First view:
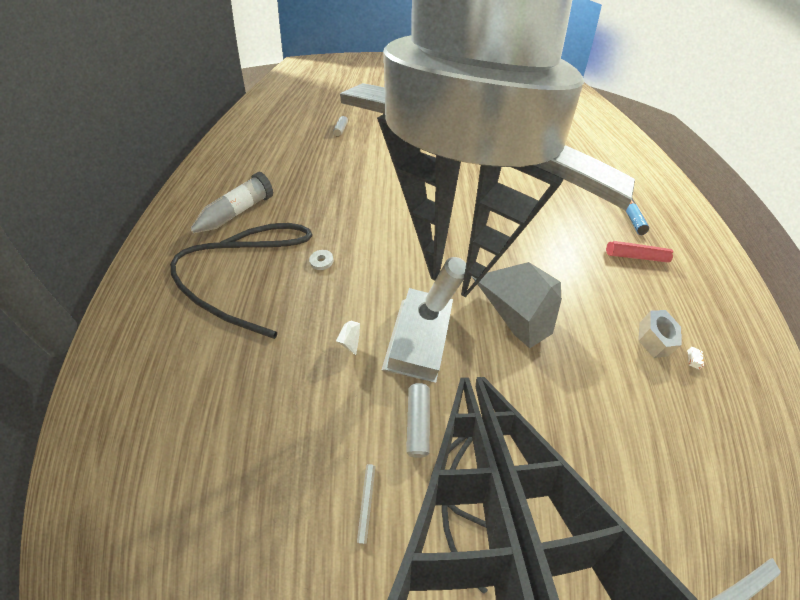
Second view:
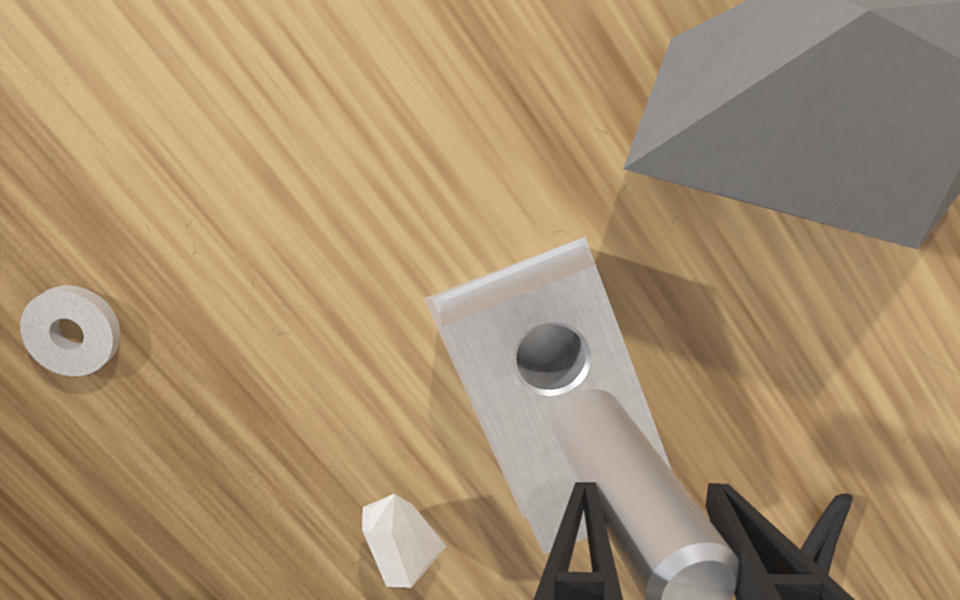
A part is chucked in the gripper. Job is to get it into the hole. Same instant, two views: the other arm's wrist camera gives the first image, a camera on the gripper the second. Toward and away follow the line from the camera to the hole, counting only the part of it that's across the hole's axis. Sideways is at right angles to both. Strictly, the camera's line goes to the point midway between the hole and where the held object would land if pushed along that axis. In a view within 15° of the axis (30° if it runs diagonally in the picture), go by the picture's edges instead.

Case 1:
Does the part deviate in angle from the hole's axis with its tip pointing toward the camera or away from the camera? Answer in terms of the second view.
toward

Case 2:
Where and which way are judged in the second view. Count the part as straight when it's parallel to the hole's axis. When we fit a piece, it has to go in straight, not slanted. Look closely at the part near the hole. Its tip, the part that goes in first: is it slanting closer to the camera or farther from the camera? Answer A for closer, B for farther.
A

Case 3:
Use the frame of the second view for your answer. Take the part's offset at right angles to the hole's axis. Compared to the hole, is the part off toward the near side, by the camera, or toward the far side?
Toward the far side, 5.8 mm.

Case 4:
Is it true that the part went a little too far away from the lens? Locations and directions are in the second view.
Yes

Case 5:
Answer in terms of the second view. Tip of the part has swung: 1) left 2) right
1

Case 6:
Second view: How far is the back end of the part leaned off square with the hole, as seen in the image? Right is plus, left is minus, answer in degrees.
7°
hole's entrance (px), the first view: [429, 310]
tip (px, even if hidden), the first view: [434, 302]
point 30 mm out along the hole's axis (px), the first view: [436, 285]
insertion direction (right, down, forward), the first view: [-0.11, 0.59, 0.80]
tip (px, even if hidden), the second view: [584, 417]
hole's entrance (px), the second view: [551, 359]
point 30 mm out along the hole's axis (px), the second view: [575, 422]
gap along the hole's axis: 18.6 mm
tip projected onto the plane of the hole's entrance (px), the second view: [568, 379]
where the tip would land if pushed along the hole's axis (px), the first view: [430, 317]

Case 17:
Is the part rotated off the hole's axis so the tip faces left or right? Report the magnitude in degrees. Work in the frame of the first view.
left, 7 deg

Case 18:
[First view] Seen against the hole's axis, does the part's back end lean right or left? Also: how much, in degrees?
right, 7 deg
